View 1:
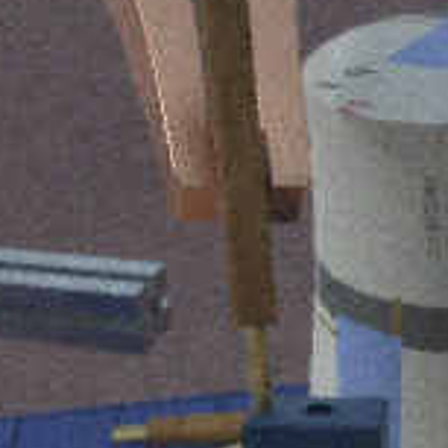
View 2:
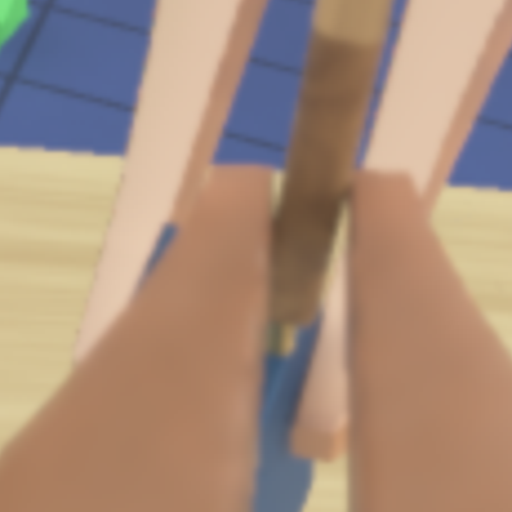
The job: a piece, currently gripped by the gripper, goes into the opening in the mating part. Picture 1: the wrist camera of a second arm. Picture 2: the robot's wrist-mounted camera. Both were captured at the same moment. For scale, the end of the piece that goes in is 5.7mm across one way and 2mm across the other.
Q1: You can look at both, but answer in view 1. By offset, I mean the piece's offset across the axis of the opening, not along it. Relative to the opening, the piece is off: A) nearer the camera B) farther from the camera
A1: A
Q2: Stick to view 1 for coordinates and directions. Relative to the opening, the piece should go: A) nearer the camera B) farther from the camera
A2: B
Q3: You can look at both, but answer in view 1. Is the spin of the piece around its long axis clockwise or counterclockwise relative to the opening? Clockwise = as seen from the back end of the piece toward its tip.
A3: Counterclockwise
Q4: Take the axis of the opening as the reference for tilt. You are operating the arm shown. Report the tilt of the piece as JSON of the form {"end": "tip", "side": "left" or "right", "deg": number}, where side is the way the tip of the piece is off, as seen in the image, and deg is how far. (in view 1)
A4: {"end": "tip", "side": "right", "deg": 5}
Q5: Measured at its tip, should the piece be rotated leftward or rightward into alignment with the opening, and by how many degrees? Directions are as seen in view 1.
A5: Leftward, 5°
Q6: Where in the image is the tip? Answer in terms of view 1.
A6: [262, 409]
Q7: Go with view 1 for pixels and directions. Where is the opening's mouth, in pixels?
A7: [318, 409]
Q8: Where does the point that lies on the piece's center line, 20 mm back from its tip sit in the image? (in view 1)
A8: [243, 214]
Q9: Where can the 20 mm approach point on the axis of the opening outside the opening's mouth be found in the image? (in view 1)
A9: [320, 215]
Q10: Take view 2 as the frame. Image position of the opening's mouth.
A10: [206, 332]
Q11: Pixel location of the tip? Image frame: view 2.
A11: [283, 326]
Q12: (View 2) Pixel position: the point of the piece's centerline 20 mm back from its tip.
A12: [311, 199]
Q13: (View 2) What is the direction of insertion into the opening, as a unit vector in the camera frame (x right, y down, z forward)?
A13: [-0.03, 0.55, 0.84]
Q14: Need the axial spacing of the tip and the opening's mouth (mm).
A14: 0.3
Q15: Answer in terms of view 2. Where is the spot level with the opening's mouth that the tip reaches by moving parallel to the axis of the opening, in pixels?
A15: [283, 328]
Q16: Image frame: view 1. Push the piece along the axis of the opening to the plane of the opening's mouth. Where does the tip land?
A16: [262, 412]
